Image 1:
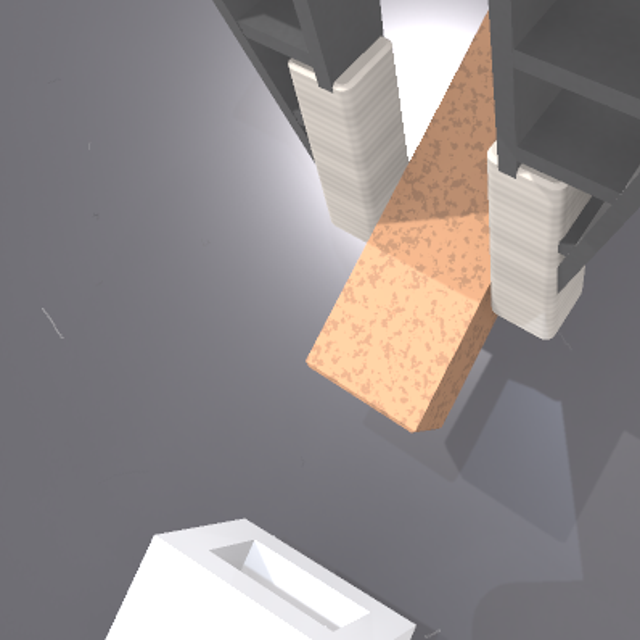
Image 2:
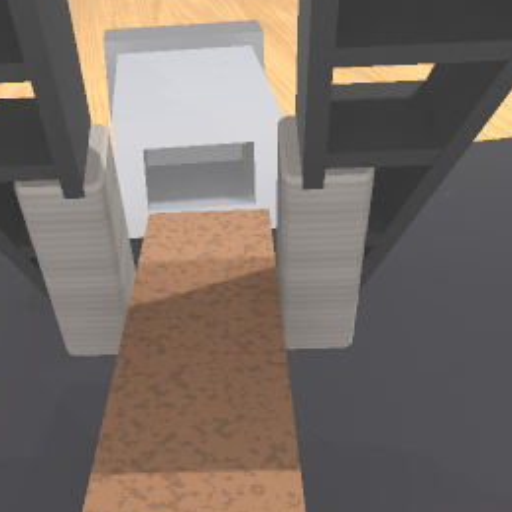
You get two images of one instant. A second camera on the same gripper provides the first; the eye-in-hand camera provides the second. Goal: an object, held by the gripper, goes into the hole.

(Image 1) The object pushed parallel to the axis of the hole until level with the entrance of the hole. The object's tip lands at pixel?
[292, 580]

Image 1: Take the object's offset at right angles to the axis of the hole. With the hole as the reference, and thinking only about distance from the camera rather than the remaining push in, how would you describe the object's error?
Further from the camera than the target

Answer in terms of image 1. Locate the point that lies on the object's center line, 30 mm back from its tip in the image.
[477, 193]

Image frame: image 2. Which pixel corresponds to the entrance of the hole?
[200, 176]

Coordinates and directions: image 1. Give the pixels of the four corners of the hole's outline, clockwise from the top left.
[208, 550], [254, 539], [370, 612], [333, 631]

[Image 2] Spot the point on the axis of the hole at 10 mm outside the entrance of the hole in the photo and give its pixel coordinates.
[204, 199]

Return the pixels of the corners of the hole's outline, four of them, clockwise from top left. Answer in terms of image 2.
[143, 149], [253, 141], [255, 203], [148, 211]

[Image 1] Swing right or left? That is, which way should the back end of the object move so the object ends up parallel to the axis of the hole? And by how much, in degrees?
left, 4°

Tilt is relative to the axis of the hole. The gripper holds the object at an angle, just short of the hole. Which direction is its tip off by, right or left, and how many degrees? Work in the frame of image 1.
Left, 4 degrees

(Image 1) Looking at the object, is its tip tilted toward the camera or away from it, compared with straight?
away

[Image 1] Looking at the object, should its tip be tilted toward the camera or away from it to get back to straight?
toward

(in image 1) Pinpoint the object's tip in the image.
[372, 398]

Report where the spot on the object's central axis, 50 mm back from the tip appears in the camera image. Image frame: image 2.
[201, 446]

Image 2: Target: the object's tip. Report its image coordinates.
[210, 241]

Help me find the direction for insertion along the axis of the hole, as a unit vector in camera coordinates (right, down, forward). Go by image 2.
[-0.06, -0.41, 0.91]

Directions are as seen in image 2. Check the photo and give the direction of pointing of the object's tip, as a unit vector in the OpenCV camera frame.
[0.03, -0.36, 0.93]

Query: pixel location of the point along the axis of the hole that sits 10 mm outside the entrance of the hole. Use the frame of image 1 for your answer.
[324, 504]

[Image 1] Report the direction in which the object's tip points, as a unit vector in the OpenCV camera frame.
[-0.46, 0.88, -0.08]

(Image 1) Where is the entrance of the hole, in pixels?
[290, 581]

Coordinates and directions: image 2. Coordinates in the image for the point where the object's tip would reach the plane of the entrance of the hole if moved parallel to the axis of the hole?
[200, 180]
